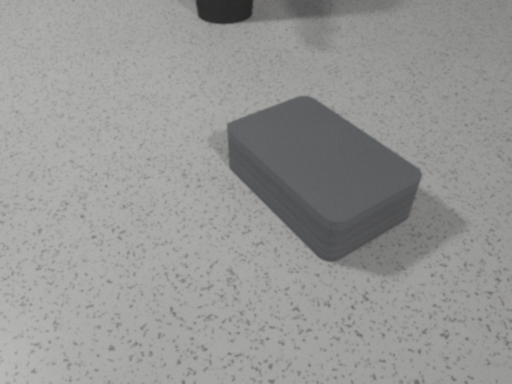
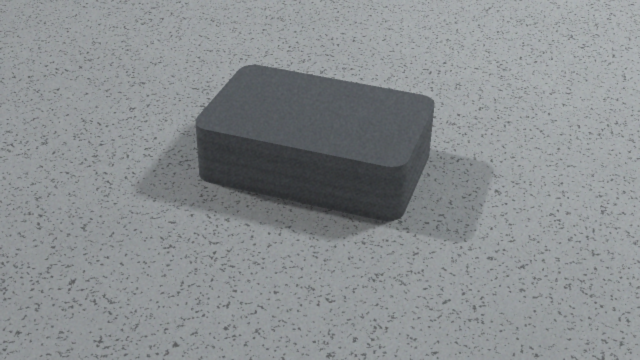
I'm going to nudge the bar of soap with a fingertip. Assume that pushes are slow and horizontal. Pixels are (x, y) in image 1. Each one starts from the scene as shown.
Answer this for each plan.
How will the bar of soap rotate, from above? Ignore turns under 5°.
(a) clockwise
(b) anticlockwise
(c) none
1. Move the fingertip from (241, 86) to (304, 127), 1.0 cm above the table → a
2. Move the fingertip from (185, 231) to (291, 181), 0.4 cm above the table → a
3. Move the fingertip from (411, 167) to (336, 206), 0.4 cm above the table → a
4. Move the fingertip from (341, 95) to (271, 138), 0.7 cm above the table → b
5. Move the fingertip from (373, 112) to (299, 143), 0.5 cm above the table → b
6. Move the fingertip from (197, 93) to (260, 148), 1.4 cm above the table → b
